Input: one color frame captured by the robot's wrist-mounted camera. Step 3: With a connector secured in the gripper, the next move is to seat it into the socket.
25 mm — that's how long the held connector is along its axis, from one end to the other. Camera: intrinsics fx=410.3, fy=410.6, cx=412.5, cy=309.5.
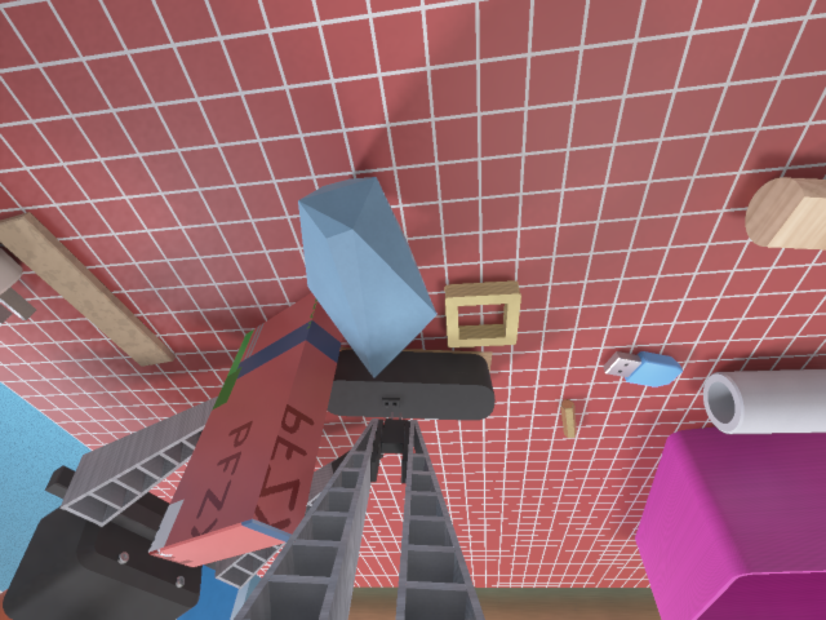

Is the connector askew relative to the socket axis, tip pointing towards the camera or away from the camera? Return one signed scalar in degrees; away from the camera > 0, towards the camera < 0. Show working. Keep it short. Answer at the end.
If it were straight, the connector would be seen about 42° from end-on
It's seen about 29° from end-on
Its tail end leans 42 - 29 = 13° towards the camera, so its tip points away from the camera
=> 13
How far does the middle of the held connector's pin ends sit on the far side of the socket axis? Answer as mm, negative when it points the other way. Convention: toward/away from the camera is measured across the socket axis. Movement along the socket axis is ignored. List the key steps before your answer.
Tip at [396, 413], socket at [390, 404]
Gap along the axis ≈ 11.3 mm
Pushed straight in, it lands at [398, 395]
Its miss has a component of 9.0 px towards the camera
Scale that way ≈ 1.78 px/mm
Offset = 9.0 / 1.78 = 5.1 mm
=> -5.1
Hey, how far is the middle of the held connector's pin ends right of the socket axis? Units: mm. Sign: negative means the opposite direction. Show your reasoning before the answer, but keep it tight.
Tip at [396, 413], socket at [390, 404]
Gap along the axis ≈ 11.3 mm
Pushed straight in, it lands at [398, 395]
Its miss has a component of 6.6 px right
Scale that way ≈ 2.27 px/mm
Offset = 6.6 / 2.27 = 2.9 mm
=> 2.9
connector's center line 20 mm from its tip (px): [393, 440]
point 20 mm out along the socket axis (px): [387, 437]
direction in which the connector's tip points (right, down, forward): [0.03, -0.26, 0.97]
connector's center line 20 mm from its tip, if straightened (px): [393, 450]
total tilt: 13 deg
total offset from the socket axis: 5.9 mm
